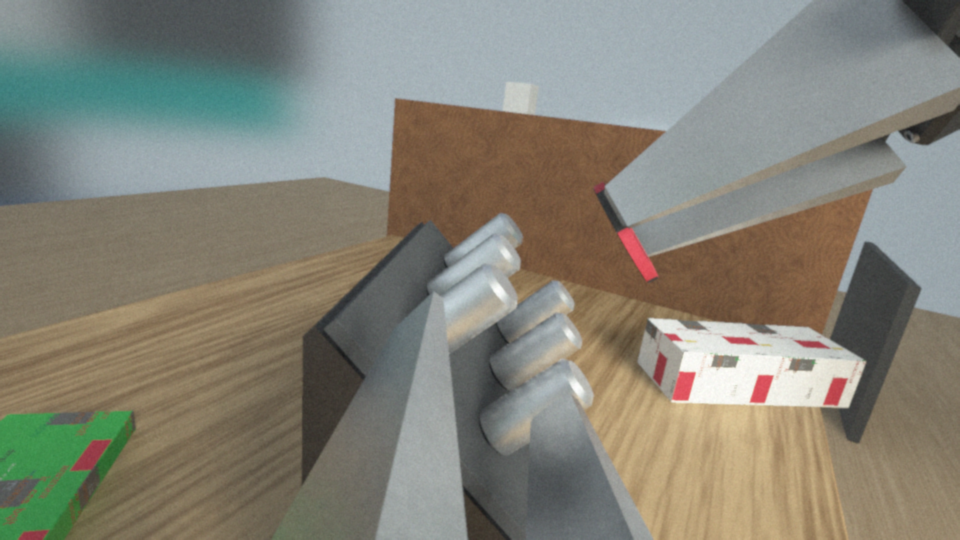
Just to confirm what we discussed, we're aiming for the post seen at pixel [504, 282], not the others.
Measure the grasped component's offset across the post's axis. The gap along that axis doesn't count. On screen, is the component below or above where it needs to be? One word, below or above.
below
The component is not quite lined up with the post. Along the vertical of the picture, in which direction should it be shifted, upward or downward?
Upward
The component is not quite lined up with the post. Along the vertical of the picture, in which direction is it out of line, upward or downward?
Downward
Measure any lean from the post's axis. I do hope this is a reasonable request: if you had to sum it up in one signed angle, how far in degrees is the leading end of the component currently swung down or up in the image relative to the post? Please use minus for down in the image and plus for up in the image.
+6°
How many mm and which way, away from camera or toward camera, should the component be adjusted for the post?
32 mm toward the camera.
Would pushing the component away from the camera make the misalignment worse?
Yes
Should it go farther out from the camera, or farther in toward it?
Farther in toward the camera, 32 mm.
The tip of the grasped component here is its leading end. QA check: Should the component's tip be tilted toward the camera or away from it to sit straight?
The tip should be tilted 2° toward the camera.
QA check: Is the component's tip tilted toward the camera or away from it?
The tip is tilted 2° away from the camera.
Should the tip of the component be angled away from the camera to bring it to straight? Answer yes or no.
no
